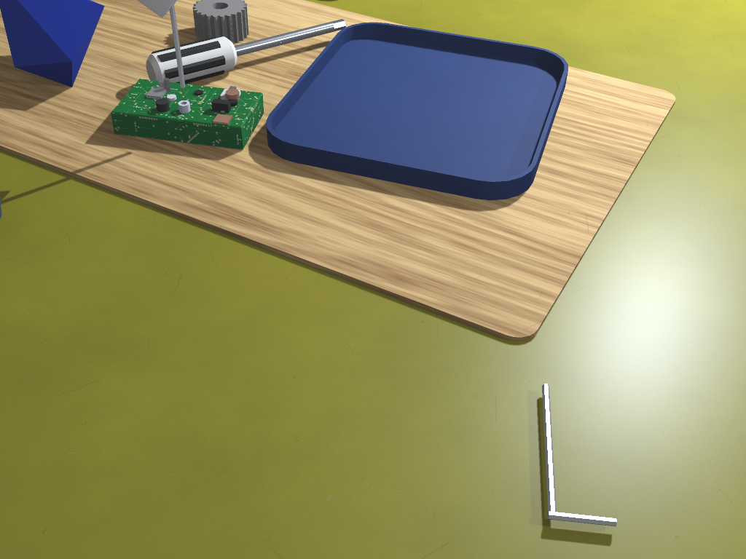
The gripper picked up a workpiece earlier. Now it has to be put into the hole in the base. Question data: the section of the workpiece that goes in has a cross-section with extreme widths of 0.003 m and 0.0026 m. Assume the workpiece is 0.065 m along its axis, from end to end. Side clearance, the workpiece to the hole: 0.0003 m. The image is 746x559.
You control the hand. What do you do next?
Shift the workpiece 0.6 mm left. Then slide it straight in.
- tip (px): x=182, y=86
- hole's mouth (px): x=183, y=103
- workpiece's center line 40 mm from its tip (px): x=173, y=19
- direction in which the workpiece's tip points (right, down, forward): [-0.01, 0.75, 0.67]
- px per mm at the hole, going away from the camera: 0.9
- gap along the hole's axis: 10.1 mm
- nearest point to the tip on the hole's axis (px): x=181, y=86
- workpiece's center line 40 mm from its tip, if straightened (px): x=174, y=18
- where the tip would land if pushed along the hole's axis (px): x=184, y=103
